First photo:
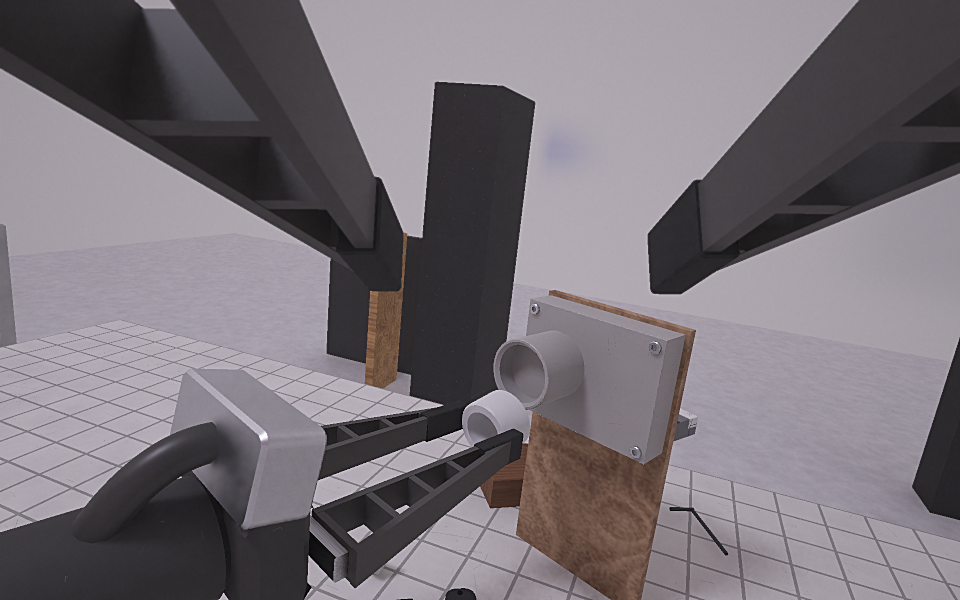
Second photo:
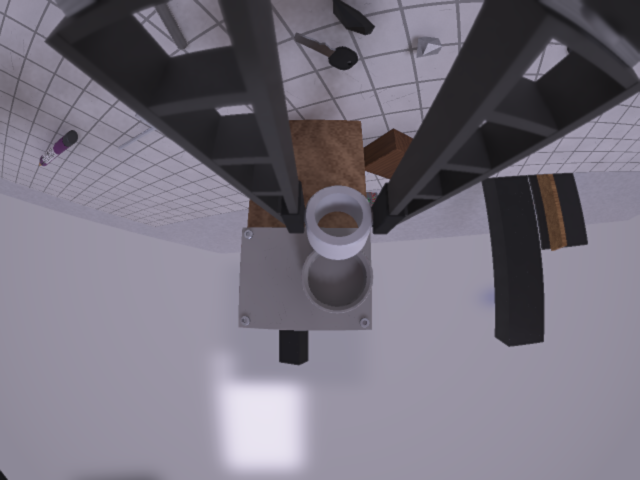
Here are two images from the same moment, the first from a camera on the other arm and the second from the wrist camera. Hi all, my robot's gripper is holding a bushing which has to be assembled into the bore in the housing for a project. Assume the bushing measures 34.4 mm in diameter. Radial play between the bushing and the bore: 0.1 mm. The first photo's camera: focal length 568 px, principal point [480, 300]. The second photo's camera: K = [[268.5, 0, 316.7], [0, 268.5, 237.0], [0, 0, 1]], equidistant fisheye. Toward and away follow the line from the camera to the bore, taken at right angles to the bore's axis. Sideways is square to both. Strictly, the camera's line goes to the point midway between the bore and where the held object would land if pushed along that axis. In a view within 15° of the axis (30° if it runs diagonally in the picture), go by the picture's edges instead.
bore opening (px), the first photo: [519, 374]
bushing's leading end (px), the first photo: [506, 417]
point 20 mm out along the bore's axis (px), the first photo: [496, 381]
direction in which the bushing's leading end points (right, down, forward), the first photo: [0.68, -0.25, 0.69]
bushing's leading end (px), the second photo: [337, 230]
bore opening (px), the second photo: [337, 276]
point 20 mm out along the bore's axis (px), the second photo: [340, 274]
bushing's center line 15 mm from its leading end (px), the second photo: [338, 219]
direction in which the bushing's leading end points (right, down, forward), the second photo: [0.04, 0.35, 0.93]
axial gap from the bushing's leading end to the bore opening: 6.9 mm
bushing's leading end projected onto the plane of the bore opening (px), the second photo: [336, 233]
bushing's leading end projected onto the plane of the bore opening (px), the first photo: [514, 414]

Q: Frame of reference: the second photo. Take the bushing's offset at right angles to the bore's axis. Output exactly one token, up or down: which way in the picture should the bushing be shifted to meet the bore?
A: down

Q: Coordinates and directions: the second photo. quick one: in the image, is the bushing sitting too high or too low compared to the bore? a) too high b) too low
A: a

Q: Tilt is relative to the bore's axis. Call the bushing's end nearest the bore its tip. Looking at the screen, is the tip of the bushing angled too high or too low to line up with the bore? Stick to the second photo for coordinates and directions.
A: Too low

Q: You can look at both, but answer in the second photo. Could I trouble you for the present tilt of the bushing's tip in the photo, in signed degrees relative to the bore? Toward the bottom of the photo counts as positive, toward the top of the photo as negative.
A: +8°

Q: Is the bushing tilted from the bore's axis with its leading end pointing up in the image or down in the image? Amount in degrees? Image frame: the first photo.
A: 8 degrees up

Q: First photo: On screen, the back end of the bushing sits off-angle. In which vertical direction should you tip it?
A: Up
